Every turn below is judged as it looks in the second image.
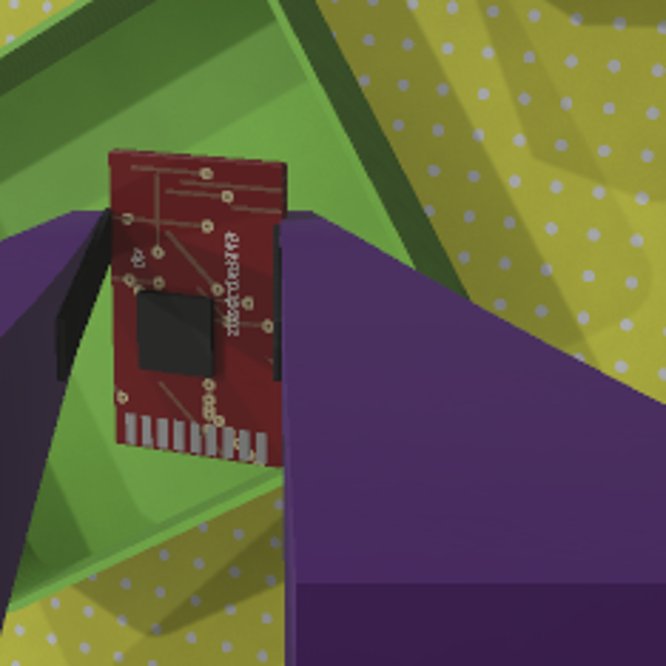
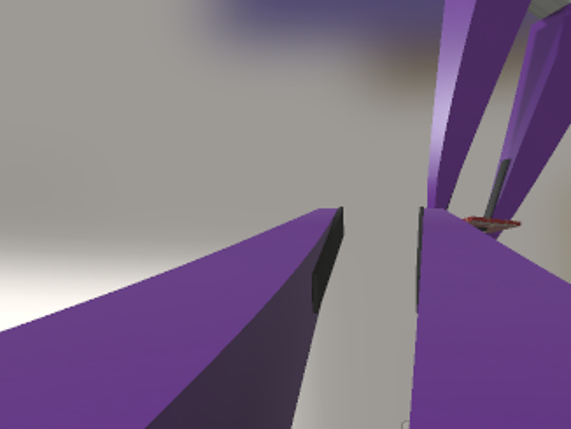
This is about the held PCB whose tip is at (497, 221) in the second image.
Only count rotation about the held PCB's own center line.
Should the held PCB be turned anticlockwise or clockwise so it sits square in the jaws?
Clockwise
